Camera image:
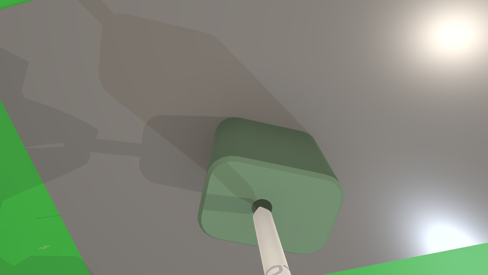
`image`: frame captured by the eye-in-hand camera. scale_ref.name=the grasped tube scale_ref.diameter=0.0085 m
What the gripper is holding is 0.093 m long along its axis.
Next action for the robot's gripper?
Tilt the grasped tube's rear end 4° left and 4° away from the camera, pivoting on its tip. Move the grasped tube 0.8 mm right and 0.6 mm away from the camera. Then guide it straight in.
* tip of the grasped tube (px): (260, 208)
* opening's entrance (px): (261, 208)
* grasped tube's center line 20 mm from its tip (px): (266, 232)
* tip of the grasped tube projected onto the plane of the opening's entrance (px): (260, 207)
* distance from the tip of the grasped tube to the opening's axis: 1.0 mm
